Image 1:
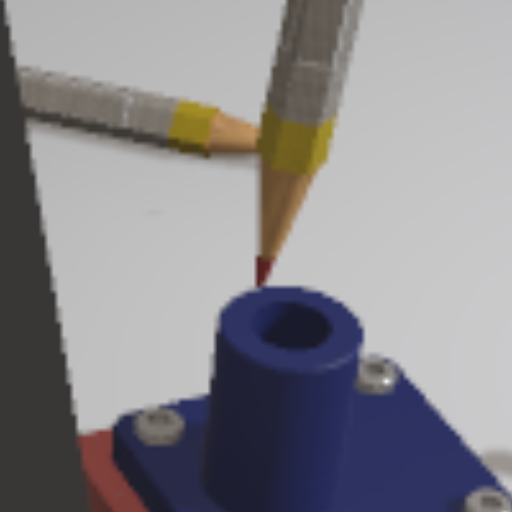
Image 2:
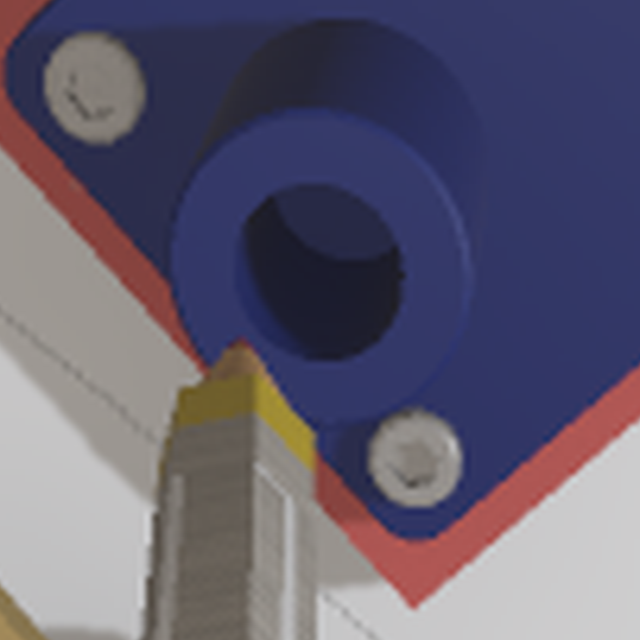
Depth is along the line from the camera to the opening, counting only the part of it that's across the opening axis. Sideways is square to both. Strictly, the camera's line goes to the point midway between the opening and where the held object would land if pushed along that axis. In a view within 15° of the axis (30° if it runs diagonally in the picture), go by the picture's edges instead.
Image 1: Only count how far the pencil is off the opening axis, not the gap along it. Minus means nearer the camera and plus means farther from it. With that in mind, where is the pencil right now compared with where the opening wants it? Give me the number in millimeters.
-1.8 mm
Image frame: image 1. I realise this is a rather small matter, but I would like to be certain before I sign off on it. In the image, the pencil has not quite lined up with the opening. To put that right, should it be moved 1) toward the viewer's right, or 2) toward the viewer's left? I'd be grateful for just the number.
1
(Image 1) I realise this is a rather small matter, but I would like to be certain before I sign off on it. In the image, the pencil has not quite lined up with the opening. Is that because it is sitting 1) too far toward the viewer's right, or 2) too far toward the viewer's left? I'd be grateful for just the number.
2
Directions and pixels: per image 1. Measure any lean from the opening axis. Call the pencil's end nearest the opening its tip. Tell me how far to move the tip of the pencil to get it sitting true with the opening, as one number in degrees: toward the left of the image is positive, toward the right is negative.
-5°
